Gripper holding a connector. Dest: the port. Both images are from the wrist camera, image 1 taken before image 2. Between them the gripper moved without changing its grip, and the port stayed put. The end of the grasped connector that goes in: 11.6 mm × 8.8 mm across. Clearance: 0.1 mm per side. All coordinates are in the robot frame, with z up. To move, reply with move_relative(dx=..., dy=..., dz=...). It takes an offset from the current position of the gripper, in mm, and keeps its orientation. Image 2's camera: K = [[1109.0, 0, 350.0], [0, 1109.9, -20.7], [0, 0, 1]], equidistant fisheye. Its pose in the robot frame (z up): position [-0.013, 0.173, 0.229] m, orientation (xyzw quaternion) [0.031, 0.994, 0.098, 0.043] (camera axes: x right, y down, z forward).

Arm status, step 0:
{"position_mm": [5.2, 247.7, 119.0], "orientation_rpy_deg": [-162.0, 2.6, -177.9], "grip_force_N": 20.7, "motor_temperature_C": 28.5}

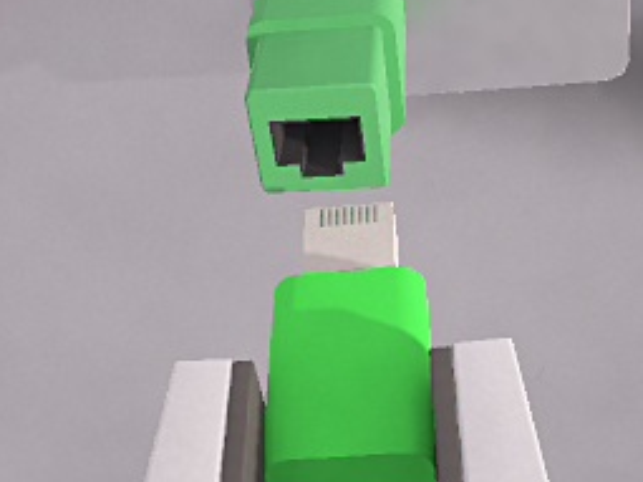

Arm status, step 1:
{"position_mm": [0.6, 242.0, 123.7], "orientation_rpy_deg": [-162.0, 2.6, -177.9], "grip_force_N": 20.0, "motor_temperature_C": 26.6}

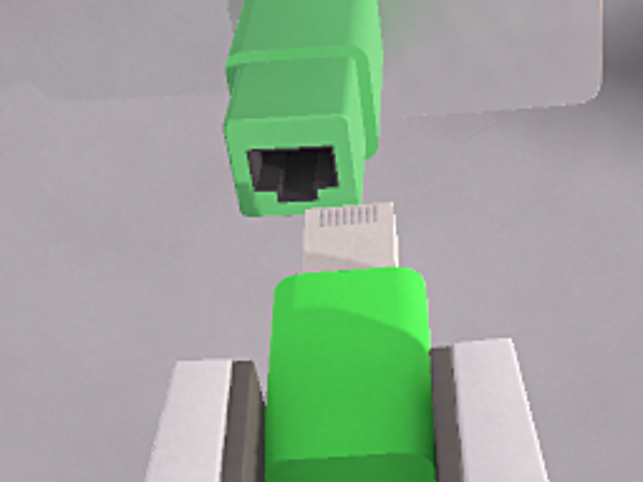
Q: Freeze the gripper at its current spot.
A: move_relative(dx=0.0, dy=0.0, dz=0.0)
